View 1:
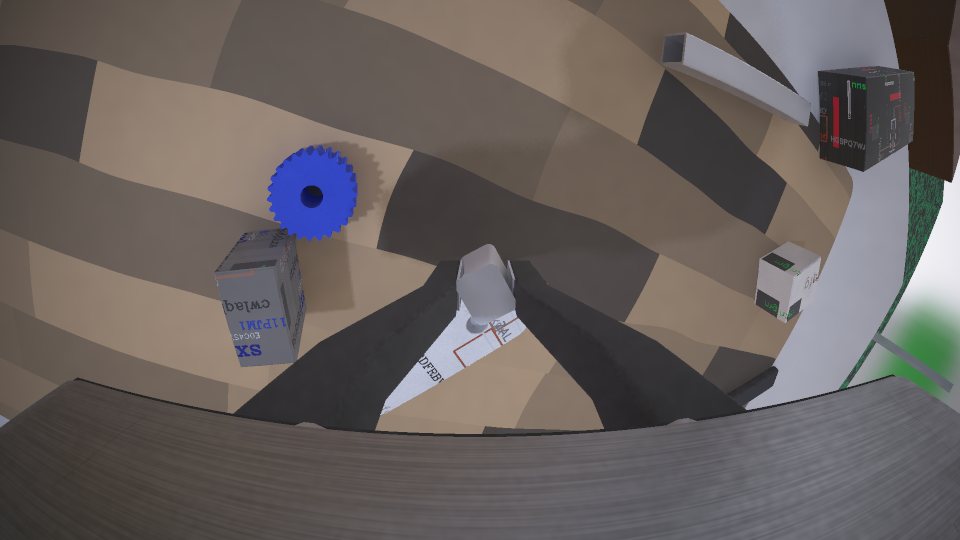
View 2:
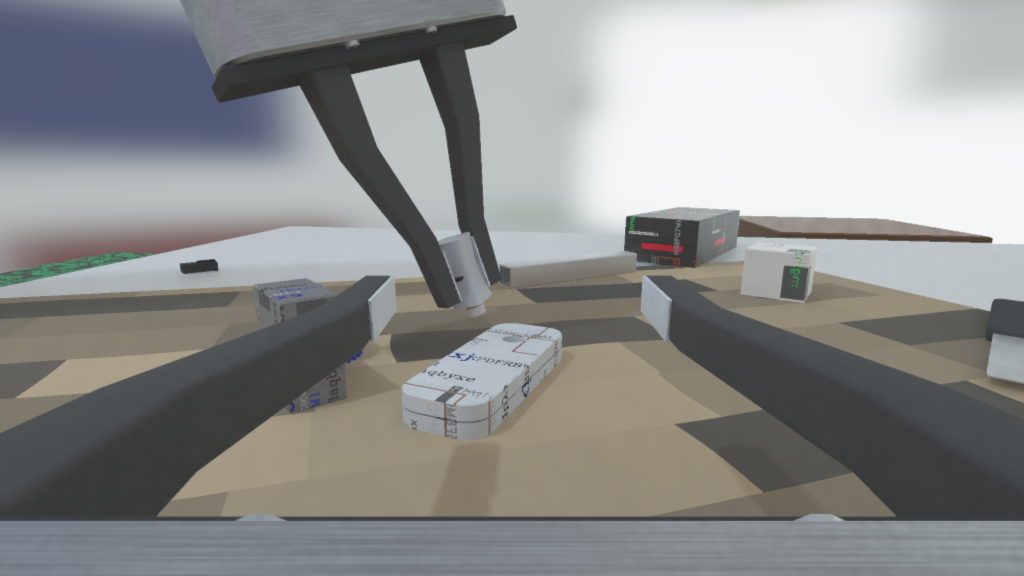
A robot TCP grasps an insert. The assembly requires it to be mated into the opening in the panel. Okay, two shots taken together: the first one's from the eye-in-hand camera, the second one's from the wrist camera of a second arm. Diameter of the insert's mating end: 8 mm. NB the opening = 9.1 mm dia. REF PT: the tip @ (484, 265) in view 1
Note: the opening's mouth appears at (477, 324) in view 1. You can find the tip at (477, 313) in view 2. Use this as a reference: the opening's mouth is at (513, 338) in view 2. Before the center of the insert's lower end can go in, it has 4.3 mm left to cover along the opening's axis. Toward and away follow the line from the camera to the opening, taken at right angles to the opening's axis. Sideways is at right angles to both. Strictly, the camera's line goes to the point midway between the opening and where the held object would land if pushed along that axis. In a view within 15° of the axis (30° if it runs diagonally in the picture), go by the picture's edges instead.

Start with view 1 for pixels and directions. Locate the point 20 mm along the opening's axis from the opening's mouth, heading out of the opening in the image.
(492, 351)
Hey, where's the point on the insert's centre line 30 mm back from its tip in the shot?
(486, 289)
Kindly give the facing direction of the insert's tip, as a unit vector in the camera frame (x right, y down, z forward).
[0.00, -0.25, 0.97]
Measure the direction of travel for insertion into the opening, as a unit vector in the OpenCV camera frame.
[-0.29, -0.39, 0.88]
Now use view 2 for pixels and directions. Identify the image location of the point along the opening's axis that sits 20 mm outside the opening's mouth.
(514, 291)
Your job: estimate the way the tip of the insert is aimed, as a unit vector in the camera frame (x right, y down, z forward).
[0.31, 0.91, 0.27]
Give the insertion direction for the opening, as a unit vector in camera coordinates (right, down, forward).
[-0.01, 0.97, 0.22]
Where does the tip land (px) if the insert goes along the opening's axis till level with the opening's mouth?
(477, 322)
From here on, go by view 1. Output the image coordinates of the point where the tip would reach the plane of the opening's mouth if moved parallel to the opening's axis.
(481, 260)
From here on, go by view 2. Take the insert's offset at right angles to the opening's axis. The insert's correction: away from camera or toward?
Toward the camera.
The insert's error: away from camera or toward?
Away from the camera.
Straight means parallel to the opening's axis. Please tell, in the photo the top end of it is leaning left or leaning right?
left
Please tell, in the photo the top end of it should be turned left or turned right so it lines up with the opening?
right
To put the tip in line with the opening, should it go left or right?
right
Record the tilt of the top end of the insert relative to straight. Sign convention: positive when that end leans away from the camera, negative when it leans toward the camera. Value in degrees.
-3°
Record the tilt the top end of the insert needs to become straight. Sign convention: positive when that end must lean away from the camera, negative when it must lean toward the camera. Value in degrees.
3°
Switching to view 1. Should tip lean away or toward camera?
toward
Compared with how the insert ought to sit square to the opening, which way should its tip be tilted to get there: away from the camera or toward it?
Toward it
